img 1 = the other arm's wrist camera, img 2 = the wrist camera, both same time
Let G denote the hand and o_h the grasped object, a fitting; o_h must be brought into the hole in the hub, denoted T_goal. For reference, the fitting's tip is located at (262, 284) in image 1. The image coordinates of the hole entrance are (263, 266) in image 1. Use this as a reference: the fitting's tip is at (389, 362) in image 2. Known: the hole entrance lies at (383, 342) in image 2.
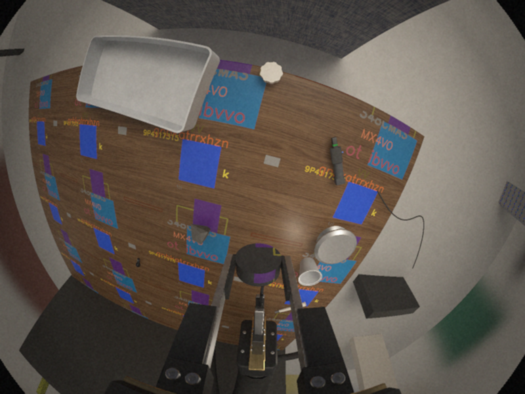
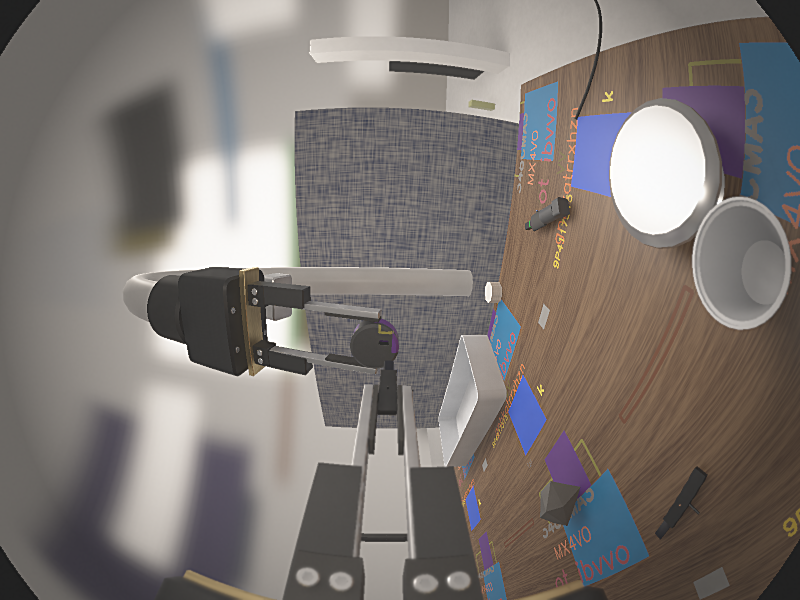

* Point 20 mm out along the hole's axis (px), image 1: (263, 281)
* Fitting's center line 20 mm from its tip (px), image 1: (261, 296)
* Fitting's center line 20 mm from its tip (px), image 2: (388, 379)
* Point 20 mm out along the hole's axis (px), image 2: (382, 354)
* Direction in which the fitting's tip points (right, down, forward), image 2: [-0.01, -0.30, 0.96]
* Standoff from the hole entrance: 29.9 mm
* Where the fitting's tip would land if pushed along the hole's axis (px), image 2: (389, 343)
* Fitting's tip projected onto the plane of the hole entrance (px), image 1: (263, 262)
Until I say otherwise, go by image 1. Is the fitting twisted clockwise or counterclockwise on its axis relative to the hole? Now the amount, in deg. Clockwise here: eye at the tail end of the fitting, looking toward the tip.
Hard to tell from this view: somewhere between 12.0 deg clockwise and 17.0 deg counterclockwise. I'd look again from closer, or from another side.
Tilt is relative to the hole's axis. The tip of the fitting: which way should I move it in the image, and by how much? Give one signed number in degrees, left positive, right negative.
2.3°
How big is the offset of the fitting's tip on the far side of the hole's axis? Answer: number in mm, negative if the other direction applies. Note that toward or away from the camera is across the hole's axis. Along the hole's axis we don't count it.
4.4
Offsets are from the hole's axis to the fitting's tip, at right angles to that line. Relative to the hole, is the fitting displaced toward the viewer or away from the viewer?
Away from the viewer
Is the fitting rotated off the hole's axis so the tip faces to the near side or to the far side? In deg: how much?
0.1 deg to the near side
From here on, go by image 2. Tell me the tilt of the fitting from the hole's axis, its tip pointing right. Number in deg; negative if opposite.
-0.2
